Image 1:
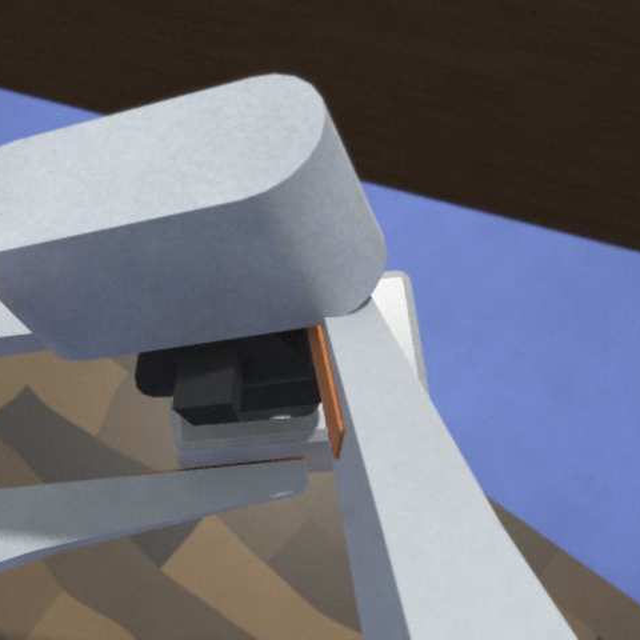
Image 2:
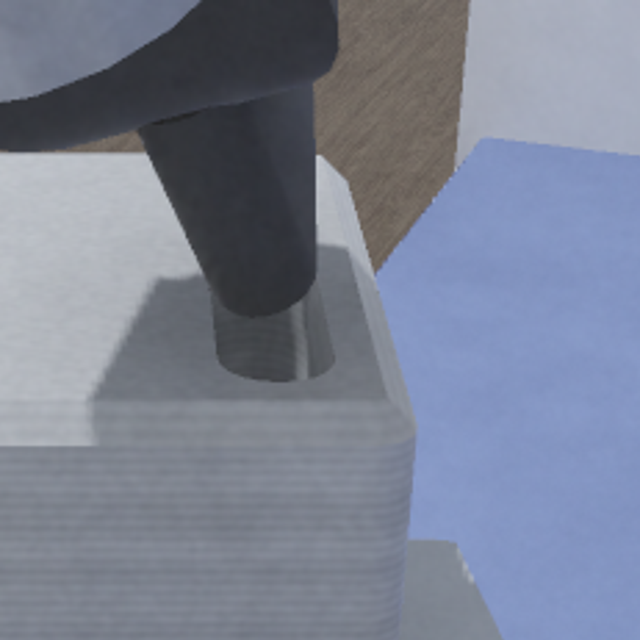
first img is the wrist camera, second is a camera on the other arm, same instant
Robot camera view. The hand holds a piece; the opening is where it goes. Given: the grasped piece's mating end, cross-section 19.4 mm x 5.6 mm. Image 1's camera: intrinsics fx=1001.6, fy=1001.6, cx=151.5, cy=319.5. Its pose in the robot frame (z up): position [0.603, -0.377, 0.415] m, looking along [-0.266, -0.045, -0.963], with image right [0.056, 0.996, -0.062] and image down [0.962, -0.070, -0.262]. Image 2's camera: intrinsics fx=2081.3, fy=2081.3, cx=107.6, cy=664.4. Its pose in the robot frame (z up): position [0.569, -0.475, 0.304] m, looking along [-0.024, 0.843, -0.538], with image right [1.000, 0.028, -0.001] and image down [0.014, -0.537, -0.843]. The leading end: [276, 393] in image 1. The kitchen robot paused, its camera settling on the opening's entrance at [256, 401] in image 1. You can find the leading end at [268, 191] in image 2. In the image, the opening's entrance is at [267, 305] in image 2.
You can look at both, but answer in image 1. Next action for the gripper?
Swing the piece's back end 23° to the right and 19° toward the bottom of the picture, pivoting on its leading end. Turn it 7° anticlockwise, as seen from its back end. Shift the piece 3 mm to the left. Then guide it straight in.
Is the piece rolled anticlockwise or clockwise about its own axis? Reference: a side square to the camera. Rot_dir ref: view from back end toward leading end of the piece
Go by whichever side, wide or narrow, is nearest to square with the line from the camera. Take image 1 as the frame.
Clockwise
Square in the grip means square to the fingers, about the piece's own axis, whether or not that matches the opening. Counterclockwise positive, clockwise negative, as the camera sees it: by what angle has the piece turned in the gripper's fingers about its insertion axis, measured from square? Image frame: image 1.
-8°
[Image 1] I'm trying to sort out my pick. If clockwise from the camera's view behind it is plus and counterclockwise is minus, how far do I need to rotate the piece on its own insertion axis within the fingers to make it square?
-8°
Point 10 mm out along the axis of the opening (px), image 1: [259, 388]
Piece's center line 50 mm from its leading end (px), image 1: [127, 184]
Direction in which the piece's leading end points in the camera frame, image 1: [0.43, 0.53, 0.73]
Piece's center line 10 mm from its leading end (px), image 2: [209, 49]
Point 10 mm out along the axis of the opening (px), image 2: [275, 123]
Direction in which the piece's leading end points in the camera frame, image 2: [0.36, 0.54, 0.76]
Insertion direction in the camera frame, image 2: [0.00, 0.85, 0.53]
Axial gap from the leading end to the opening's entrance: 5 mm
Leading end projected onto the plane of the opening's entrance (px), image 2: [264, 286]
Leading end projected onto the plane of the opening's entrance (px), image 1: [274, 399]
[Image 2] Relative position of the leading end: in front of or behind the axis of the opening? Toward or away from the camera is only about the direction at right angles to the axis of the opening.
Behind
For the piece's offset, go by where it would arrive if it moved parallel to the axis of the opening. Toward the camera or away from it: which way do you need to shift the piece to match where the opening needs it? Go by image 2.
Toward
